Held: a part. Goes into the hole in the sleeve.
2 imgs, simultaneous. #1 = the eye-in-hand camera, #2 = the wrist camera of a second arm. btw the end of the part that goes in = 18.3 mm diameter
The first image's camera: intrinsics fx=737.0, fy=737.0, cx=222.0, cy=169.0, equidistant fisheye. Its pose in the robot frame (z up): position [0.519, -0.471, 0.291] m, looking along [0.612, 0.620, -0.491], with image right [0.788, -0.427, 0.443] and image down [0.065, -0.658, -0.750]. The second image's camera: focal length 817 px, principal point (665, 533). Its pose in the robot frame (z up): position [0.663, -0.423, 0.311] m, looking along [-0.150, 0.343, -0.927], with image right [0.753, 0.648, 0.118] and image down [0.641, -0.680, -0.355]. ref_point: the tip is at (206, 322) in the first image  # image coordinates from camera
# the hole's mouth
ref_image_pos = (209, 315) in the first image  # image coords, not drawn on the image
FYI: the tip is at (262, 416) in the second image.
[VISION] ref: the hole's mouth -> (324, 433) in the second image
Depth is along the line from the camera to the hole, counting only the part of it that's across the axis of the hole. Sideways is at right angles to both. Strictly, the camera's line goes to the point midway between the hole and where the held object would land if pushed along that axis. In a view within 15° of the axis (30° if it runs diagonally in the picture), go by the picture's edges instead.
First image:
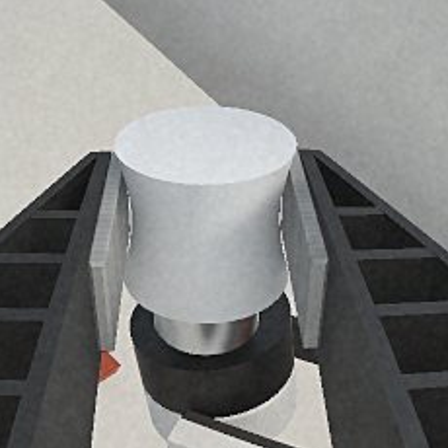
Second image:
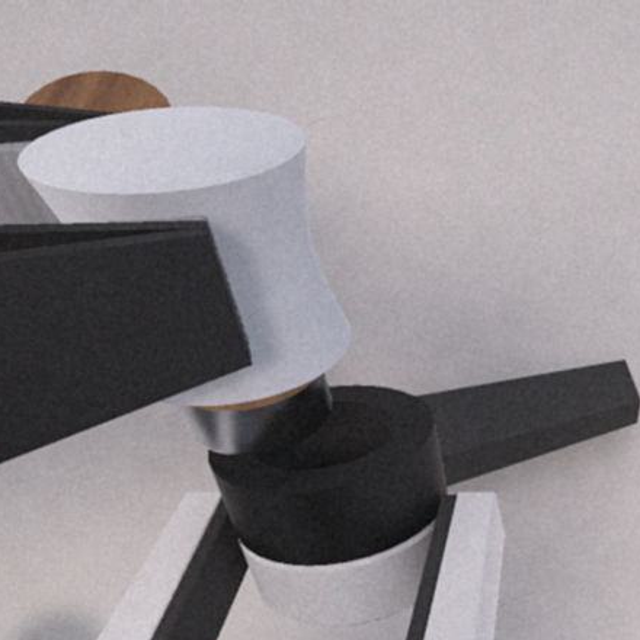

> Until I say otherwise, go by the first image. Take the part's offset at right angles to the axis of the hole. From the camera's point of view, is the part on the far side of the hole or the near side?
The near side
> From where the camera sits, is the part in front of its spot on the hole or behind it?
in front
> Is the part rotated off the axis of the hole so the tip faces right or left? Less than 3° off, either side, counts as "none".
Left
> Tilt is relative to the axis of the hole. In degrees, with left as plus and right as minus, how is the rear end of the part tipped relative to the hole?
-6.7°
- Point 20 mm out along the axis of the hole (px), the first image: (195, 224)
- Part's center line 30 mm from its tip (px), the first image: (205, 169)
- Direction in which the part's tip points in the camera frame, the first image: [-0.01, 0.89, 0.46]
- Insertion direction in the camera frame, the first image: [0.11, 0.88, 0.46]
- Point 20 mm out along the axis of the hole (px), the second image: (285, 295)
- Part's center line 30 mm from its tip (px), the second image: (185, 191)
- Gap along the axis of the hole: 4.1 mm
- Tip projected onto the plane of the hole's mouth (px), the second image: (271, 442)
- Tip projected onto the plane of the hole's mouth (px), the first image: (209, 339)
